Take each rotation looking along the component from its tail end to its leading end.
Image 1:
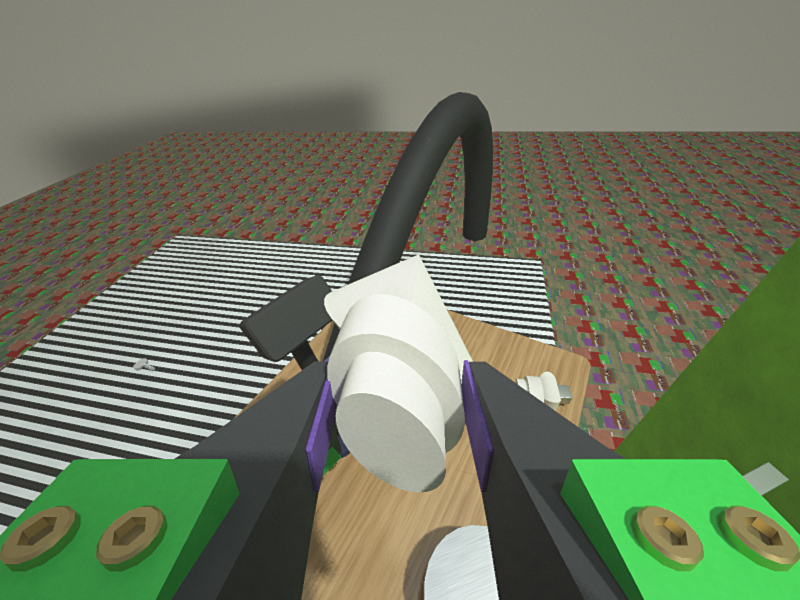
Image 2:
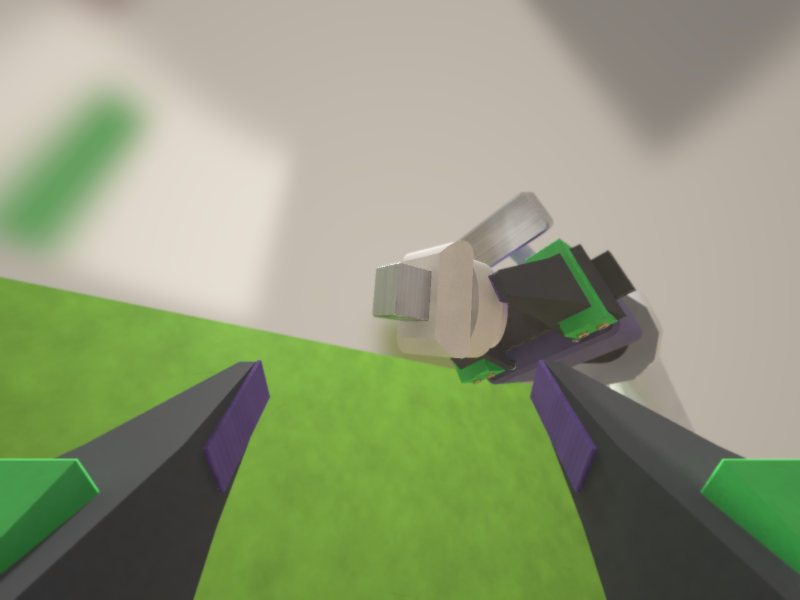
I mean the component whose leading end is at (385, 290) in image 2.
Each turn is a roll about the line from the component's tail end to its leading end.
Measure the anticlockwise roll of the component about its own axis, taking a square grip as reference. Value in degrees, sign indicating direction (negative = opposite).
27
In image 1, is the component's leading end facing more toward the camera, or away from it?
away
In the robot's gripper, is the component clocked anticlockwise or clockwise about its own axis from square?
anticlockwise
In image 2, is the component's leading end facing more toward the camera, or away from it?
toward
